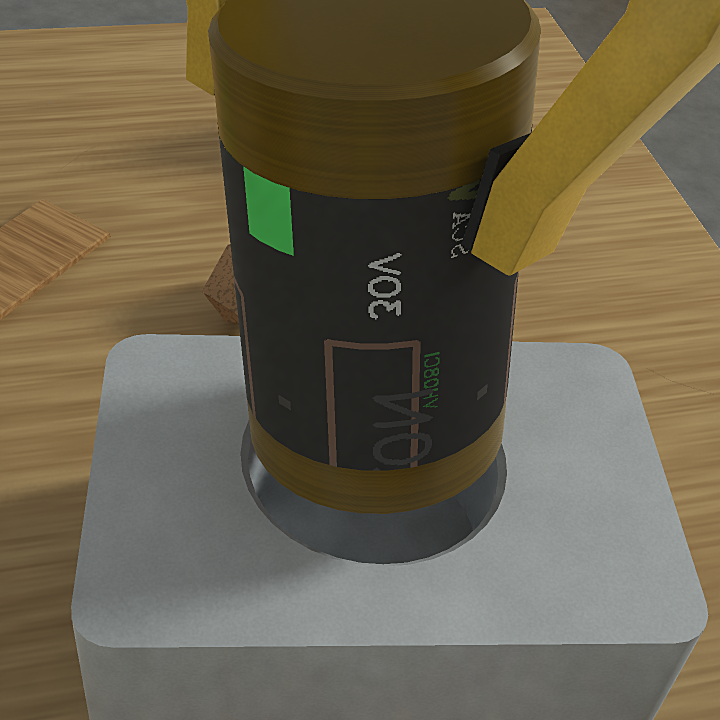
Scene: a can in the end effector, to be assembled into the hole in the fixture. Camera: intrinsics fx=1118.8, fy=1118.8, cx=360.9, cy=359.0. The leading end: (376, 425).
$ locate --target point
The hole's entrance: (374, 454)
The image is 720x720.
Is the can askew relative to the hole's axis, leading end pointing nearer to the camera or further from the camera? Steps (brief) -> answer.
If it were straight, the can would be seen about 42° from end-on
It's seen about 47° from end-on
Its rear end leans 47 - 42 = 5° further from the camera, so its leading end points nearer to the camera
So: nearer
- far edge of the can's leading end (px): (388, 351)
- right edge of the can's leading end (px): (494, 433)
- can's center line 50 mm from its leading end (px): (375, 263)
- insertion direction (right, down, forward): [-0.09, 0.71, 0.70]
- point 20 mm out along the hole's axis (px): (382, 402)
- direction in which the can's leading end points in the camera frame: [0.01, 0.77, 0.64]
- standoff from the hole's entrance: 11.3 mm
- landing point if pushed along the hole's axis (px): (372, 454)
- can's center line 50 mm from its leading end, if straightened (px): (398, 275)
